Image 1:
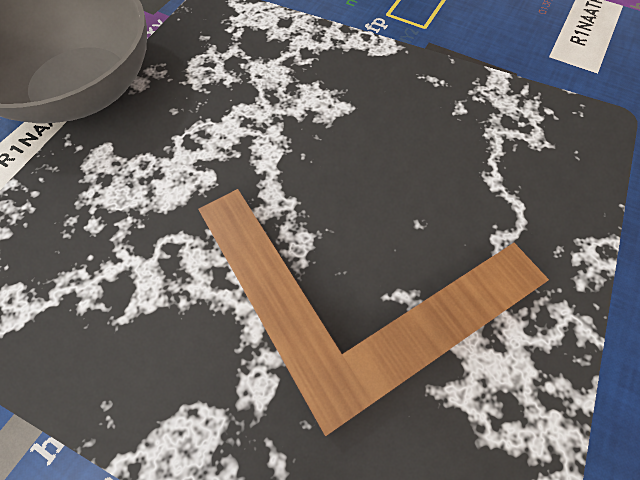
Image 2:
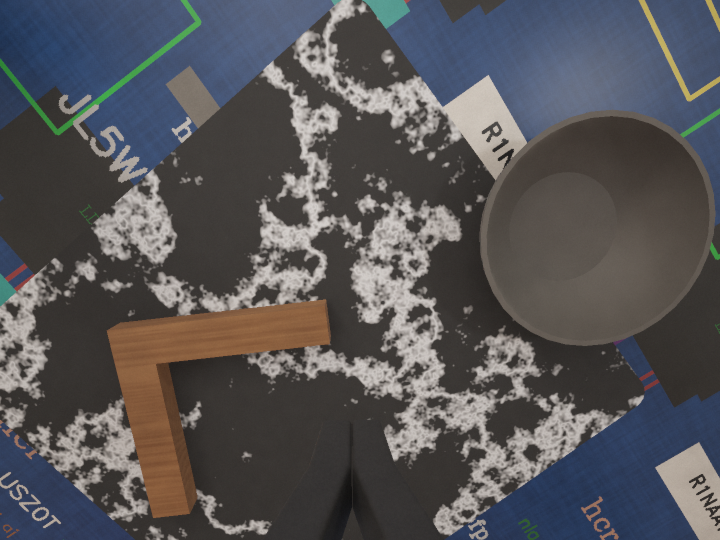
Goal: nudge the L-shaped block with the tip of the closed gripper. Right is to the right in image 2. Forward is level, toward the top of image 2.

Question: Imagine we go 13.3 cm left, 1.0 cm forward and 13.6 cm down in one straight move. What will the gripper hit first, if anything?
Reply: Nothing
